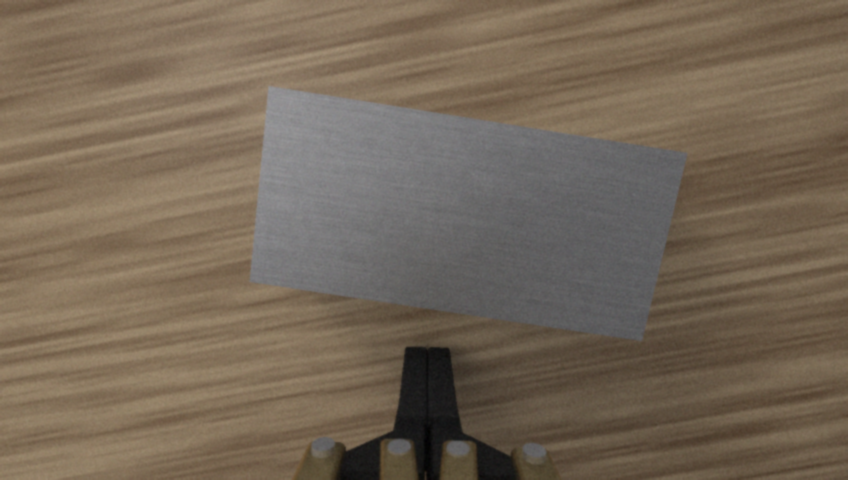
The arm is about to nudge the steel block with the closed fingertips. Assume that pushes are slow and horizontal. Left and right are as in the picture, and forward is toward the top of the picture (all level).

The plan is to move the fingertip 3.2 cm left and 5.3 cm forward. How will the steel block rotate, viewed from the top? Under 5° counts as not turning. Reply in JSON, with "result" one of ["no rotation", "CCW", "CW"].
{"result": "CW"}

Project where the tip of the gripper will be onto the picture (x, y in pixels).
(320, 211)

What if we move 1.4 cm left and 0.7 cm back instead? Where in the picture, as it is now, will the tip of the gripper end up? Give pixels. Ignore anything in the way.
(384, 399)

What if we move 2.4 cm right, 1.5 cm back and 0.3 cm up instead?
(502, 425)
